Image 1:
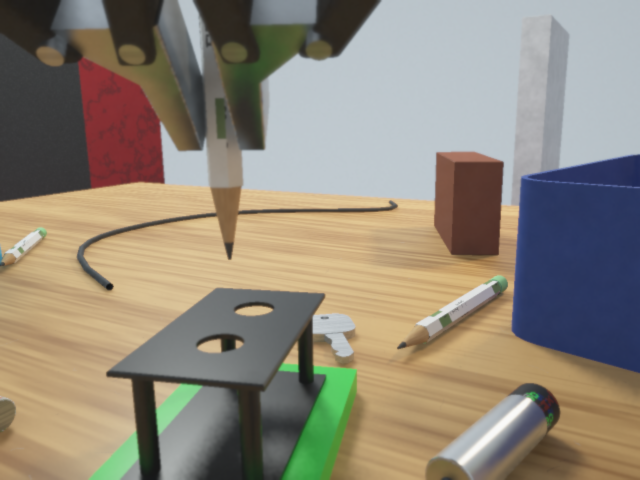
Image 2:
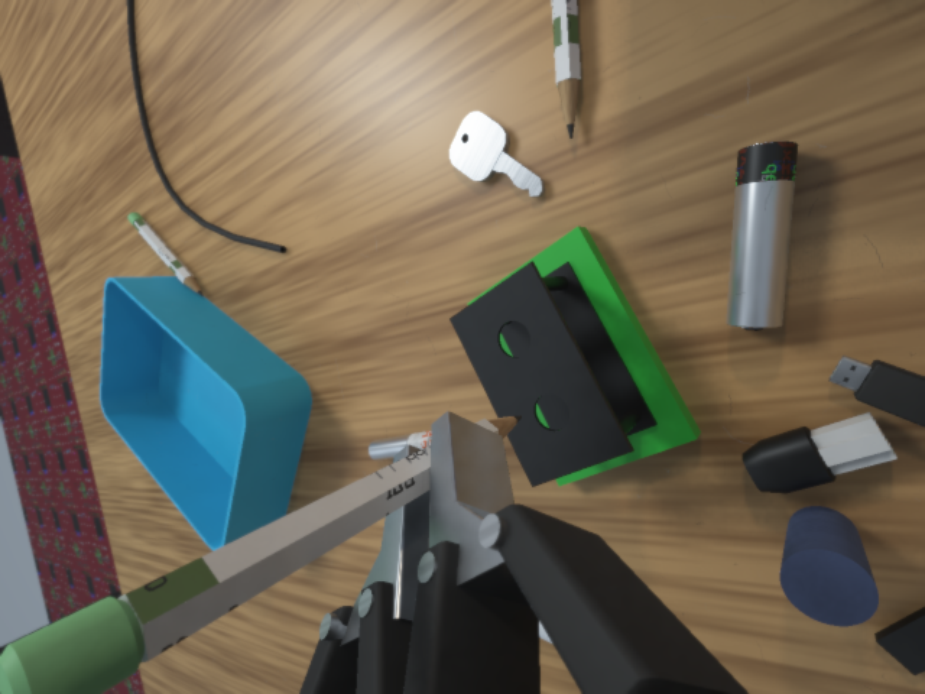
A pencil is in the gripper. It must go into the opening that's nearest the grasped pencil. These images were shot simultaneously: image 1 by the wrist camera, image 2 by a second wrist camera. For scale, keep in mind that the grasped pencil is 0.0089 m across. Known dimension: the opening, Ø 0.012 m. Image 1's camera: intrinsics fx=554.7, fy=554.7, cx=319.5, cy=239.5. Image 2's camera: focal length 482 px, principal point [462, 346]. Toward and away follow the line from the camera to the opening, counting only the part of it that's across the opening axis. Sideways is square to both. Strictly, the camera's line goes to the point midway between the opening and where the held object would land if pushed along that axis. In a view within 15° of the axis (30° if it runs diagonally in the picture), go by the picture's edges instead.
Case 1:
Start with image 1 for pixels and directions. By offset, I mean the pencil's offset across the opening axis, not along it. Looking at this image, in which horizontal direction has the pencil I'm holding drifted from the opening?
To the right.
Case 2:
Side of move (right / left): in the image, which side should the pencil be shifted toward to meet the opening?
Left
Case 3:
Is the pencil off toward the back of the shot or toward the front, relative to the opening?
Toward the back
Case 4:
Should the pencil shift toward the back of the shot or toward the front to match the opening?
Toward the front
